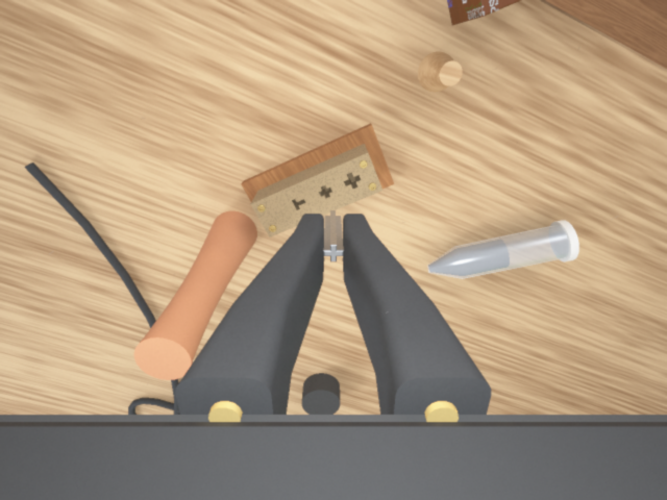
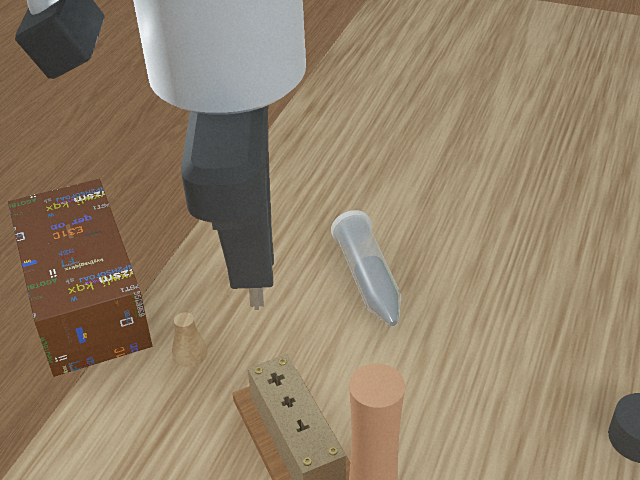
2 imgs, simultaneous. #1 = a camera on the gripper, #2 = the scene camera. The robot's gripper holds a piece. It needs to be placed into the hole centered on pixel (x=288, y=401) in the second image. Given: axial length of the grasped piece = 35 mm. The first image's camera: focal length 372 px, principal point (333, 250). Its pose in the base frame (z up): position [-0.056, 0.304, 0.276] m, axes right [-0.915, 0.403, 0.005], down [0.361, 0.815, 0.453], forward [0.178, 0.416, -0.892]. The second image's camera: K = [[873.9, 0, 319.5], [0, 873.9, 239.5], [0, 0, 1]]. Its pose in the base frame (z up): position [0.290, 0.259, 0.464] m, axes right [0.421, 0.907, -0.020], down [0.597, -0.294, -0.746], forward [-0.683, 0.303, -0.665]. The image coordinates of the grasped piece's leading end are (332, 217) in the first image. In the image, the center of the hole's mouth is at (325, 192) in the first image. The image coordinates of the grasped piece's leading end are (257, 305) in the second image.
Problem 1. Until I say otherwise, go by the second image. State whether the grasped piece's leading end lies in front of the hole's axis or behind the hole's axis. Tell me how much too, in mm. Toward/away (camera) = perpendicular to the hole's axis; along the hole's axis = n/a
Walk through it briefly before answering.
The second image: leading end at (257, 305), hole at (288, 401)
The first image: leading end at (332, 217), hole at (325, 192)
Let g be the gap along the axis, d the offset away from the second image's camera, and s the offset to the right in the second image
s ≈ -13.4 mm
In the second image it looks 53.1 mm out along the axis: 0.61 g + 0.79 d + 0.02 s = 53.1
In the first image it looks 3.8 mm across the axis (right is positive): 0.99 d + 0.13 s = 3.8
Solving: g = 80.2 mm, d = 5.6 mm
Answer: 5.6 mm behind
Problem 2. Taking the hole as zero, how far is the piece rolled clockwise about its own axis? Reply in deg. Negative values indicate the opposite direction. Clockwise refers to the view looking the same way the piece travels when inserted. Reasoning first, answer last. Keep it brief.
Across its leading end, its midline runs from (250, 305) to (263, 305)
Matched to the hole, that would run from (250, 307) to (263, 303)
So it's rolled about 24° clockwise
Answer: 24
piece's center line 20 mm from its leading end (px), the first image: (333, 236)
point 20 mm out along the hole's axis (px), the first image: (325, 202)
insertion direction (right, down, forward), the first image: [-0.01, -0.45, 0.89]
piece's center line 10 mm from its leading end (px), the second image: (256, 292)
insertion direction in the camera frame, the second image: [0.02, 0.75, 0.67]
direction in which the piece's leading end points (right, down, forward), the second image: [0.00, 0.75, 0.66]
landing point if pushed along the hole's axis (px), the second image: (265, 396)
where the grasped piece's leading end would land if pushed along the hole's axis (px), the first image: (332, 171)
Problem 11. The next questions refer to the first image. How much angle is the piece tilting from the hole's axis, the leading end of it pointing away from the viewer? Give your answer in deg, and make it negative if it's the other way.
-1
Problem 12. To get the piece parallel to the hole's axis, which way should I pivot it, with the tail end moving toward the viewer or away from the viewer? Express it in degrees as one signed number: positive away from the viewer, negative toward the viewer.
-1
